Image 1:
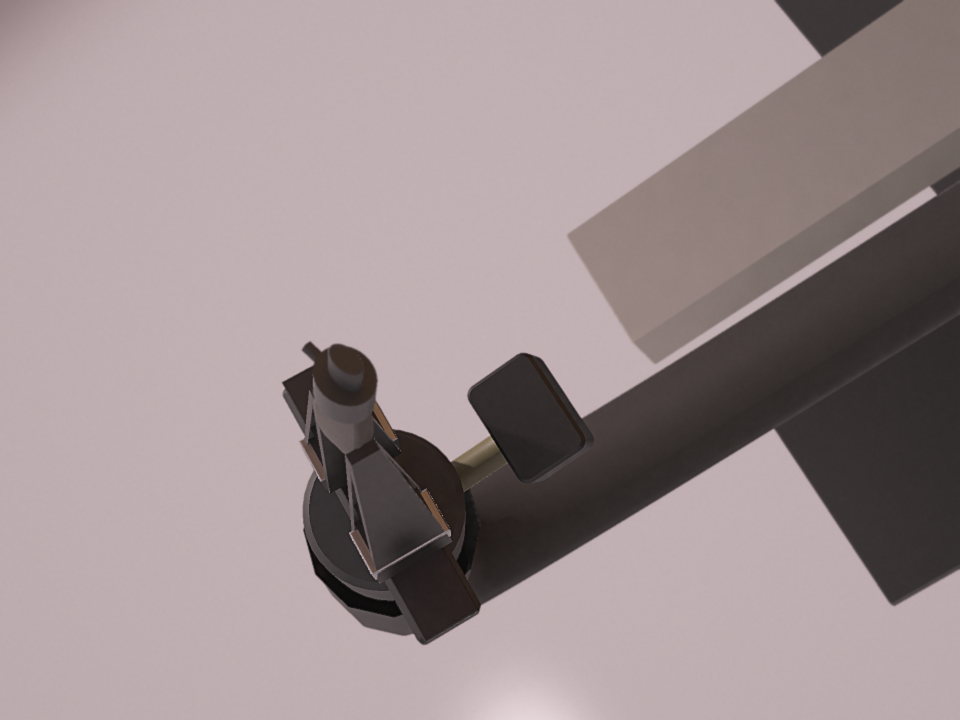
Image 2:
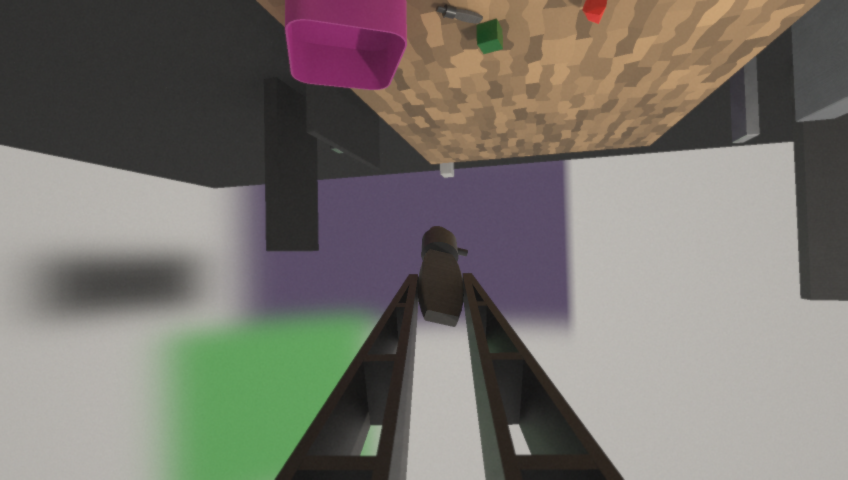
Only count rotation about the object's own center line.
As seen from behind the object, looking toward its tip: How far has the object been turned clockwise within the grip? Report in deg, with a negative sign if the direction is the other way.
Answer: 17

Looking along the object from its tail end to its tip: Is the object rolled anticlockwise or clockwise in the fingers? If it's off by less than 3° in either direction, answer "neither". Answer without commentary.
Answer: Clockwise
